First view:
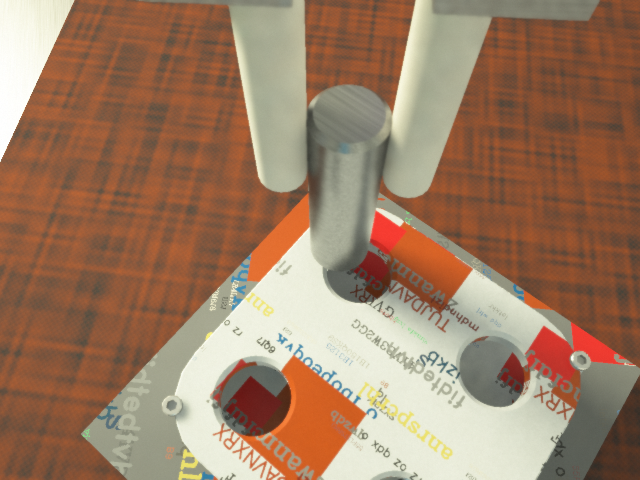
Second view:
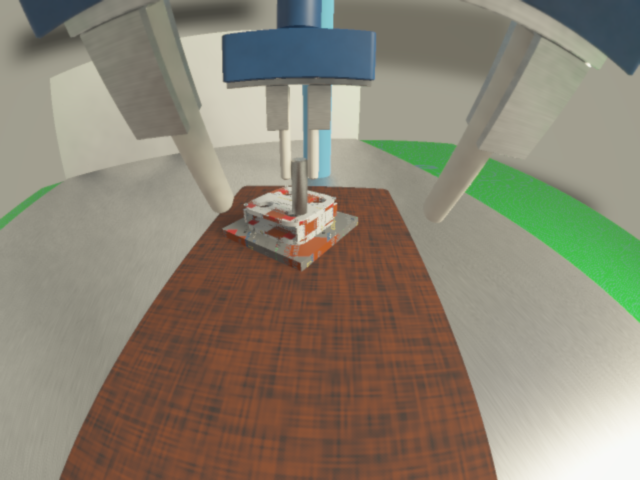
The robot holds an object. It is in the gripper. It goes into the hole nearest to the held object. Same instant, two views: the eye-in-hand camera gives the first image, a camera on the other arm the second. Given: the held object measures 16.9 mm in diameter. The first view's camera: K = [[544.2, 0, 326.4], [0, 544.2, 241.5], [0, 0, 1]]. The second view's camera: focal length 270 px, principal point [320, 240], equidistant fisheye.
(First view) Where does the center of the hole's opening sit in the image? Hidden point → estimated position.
[359, 270]
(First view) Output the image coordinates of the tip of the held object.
[339, 246]
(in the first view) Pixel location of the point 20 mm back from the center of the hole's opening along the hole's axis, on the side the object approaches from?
[365, 240]
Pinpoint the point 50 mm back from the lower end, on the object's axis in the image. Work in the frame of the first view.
[347, 144]
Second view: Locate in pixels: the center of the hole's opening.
[294, 212]
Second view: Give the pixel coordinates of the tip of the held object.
[299, 212]
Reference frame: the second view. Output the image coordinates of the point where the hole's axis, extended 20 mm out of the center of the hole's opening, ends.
[293, 196]
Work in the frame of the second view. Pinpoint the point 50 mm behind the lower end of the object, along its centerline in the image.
[299, 168]
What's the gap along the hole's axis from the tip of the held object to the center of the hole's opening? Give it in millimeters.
2.5 mm
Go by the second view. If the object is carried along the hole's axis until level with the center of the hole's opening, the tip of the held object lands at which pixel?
[299, 215]
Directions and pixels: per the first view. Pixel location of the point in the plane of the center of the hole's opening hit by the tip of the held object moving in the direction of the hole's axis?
[338, 250]
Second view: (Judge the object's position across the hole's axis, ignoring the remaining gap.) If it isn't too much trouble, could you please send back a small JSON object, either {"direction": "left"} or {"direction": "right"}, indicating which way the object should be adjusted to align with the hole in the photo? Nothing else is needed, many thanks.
{"direction": "left"}
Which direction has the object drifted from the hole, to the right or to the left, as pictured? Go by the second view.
It has drifted to the right.
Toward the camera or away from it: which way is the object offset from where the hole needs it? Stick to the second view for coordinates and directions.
Toward
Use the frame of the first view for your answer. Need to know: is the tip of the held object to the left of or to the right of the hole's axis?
left
